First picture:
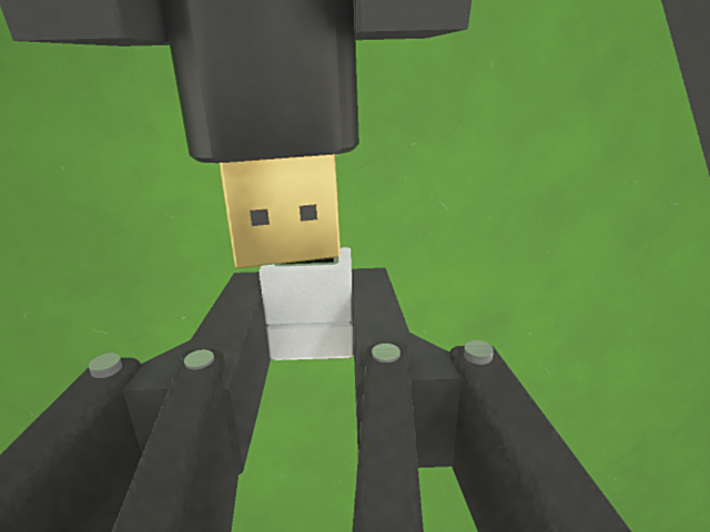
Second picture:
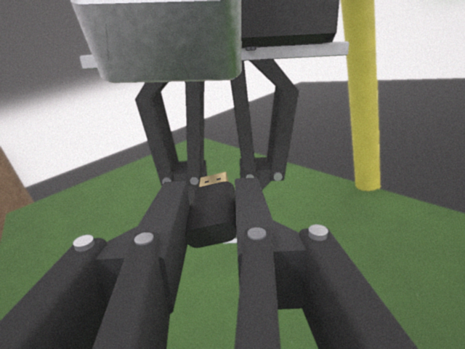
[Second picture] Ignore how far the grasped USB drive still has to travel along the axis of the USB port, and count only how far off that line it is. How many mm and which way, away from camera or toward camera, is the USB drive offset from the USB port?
44.8 mm toward the camera.
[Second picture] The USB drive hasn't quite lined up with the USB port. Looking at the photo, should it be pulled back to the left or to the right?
It should be pulled back to the right.
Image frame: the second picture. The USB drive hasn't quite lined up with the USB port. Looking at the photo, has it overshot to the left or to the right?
It has overshot to the left.
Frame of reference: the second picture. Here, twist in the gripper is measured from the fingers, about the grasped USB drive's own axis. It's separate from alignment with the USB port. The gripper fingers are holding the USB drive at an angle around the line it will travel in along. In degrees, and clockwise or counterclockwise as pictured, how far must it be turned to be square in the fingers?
11.0 degrees, clockwise
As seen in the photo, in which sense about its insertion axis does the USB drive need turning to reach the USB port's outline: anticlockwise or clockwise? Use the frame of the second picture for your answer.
clockwise
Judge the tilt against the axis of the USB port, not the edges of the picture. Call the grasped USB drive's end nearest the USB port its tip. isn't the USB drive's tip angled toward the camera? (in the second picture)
yes
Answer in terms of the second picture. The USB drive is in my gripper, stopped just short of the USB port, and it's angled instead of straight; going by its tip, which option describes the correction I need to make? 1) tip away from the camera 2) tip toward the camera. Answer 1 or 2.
1
